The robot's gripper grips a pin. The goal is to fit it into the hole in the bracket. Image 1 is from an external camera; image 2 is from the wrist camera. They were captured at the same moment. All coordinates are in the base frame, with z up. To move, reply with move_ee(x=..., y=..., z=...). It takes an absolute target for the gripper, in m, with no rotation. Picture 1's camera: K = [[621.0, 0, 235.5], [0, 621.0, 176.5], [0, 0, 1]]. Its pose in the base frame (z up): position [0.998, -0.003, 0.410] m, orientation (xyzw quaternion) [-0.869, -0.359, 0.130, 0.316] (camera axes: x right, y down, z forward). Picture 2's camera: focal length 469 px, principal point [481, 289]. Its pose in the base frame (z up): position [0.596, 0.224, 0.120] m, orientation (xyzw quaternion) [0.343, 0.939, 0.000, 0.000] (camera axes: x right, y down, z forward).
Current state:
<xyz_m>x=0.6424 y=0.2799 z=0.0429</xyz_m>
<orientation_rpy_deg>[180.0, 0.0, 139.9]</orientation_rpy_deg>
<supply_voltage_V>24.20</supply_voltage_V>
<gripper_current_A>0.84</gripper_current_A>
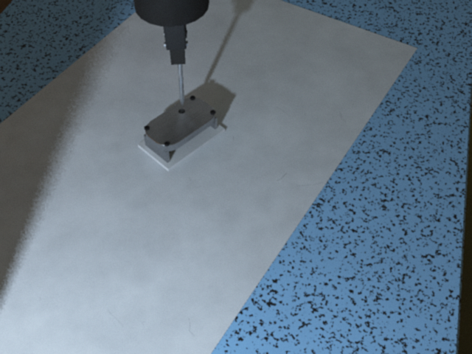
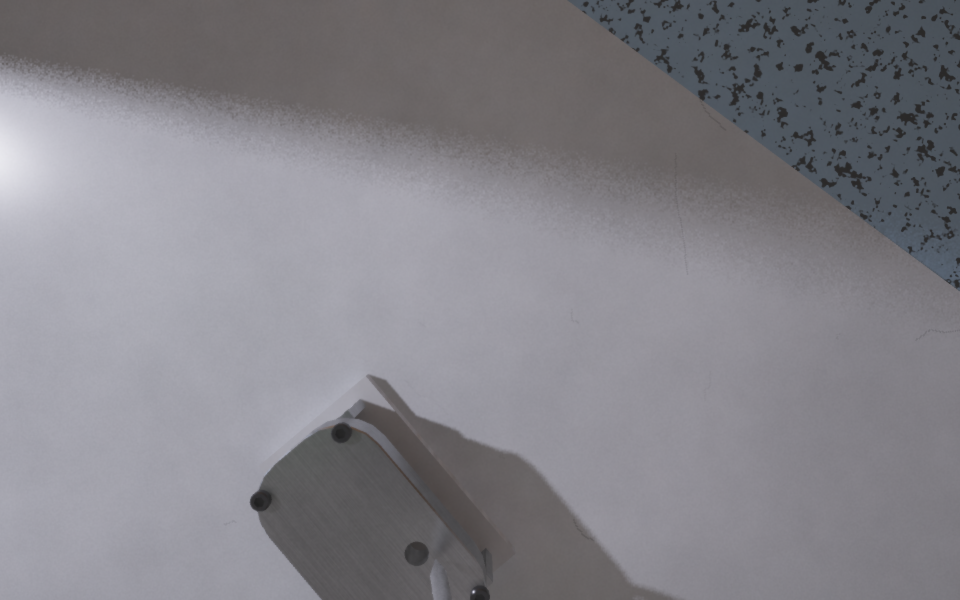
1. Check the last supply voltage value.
24.20 V
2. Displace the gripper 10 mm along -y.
move_ee(x=0.6424, y=0.2699, z=0.0429)
